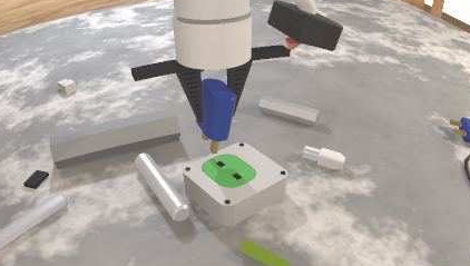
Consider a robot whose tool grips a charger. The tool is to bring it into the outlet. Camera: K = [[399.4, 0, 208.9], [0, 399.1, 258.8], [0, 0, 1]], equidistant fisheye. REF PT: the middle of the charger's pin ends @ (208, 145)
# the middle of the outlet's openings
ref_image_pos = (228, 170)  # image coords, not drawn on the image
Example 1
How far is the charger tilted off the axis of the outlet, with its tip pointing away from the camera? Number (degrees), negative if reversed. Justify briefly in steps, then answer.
If it were straight, the charger would be seen about 56° from end-on
It's seen about 60° from end-on
Its tail end leans 60 - 56 = 4° further from the camera, so its tip points nearer to the camera
So: -4
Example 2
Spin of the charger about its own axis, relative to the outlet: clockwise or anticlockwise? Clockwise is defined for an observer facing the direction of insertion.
Clockwise
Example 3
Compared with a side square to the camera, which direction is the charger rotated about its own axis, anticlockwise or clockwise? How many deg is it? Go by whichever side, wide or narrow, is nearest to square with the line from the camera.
Anticlockwise, 25°
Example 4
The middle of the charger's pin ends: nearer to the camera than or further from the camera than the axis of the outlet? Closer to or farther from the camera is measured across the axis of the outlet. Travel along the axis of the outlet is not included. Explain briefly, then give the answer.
Tip at (208, 145), outlet at (228, 170)
Gap along the axis ≈ 12.0 mm
Pushed straight in, it lands at (209, 156)
Its miss has a component of 13.9 px further from the camera
Scale that way ≈ 0.69 px/mm
Offset = 13.9 / 0.69 = 20.1 mm
So: Further
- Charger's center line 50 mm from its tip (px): (218, 92)
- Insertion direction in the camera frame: [0.04, 0.64, 0.77]
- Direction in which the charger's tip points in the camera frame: [-0.15, 0.68, 0.72]
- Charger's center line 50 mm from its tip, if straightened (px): (206, 93)
